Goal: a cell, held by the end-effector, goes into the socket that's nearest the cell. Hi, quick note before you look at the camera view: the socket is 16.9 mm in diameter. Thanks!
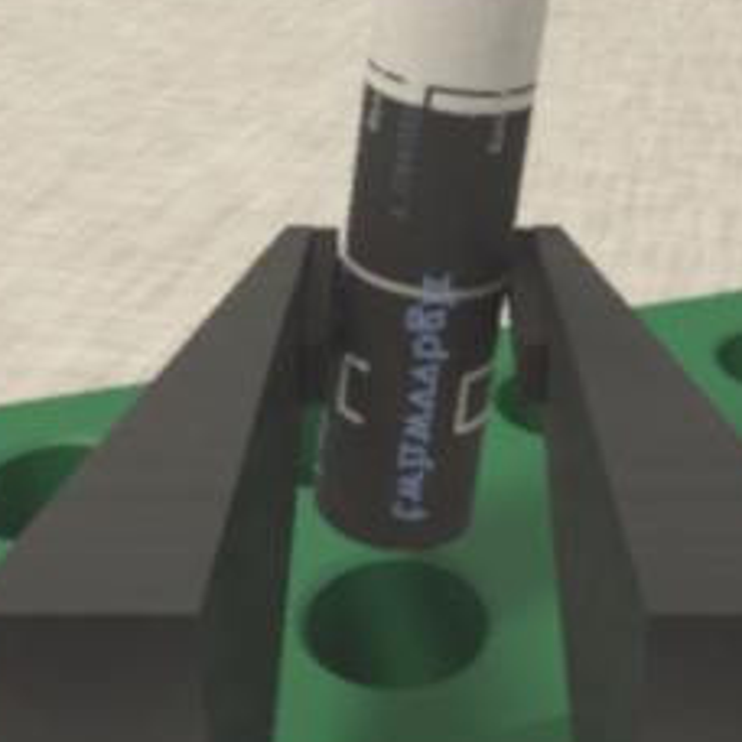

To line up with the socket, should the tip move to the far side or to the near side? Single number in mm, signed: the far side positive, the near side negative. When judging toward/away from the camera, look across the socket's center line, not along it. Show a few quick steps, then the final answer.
Tip at [392, 505], socket at [396, 613]
Gap along the axis ≈ 11.3 mm
Pushed straight in, it lands at [393, 615]
Its miss has a component of 2.1 px to the near side
Scale that way ≈ 7.73 px/mm
Offset = 2.1 / 7.73 = 0.3 mm
So: 0.3

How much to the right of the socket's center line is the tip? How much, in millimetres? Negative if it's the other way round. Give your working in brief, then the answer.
Tip at [392, 505], socket at [396, 613]
Gap along the axis ≈ 11.3 mm
Pushed straight in, it lands at [393, 615]
Its miss has a component of 3.3 px left
Scale that way ≈ 11.04 px/mm
Offset = 3.3 / 11.04 = 0.3 mm
So: -0.3

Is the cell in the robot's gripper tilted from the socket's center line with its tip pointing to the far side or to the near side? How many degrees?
2° to the near side

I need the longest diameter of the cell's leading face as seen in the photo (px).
161

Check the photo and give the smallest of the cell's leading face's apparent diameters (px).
95

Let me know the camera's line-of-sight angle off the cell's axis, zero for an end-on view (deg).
57

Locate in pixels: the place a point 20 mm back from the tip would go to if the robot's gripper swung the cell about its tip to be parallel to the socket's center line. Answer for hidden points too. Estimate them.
[391, 297]
